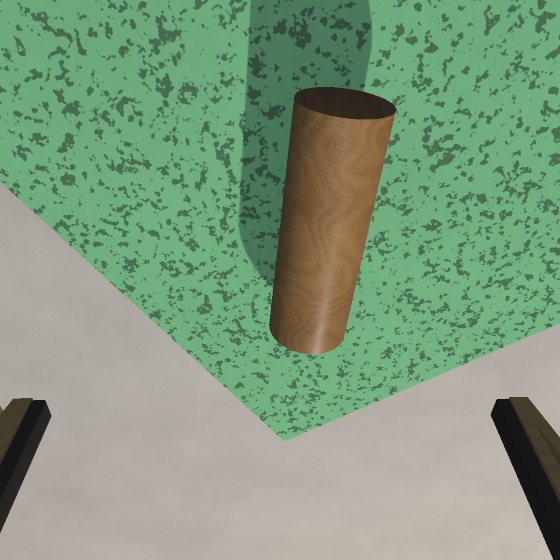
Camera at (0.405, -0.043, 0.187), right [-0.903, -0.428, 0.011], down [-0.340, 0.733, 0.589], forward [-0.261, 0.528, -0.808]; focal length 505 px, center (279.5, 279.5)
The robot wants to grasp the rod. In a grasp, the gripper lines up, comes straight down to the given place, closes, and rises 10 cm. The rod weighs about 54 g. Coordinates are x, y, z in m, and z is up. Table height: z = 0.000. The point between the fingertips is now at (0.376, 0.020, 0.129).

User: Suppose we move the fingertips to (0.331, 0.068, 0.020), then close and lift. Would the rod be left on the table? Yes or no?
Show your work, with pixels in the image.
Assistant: Open fingertips: (231, 301) and (413, 301)
Their height above the table: 0.020 m
Way in: clear.
The fingers overlap it by 0.014 m from their tips.
Width at the pads: 0.032 m
Once gripped, the pads press on it about 15° from head-on.
Weight: about 54 g
Center of mass: (323, 231), 0.032 m horizontally from the middle of where it's gripped
The pads can hold that.
Answer: No
